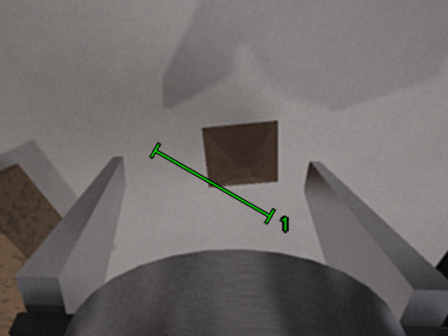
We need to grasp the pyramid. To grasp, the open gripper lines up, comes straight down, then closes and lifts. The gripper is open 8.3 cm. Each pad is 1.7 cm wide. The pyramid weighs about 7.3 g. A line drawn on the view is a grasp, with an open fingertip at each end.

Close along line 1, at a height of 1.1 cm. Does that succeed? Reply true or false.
false
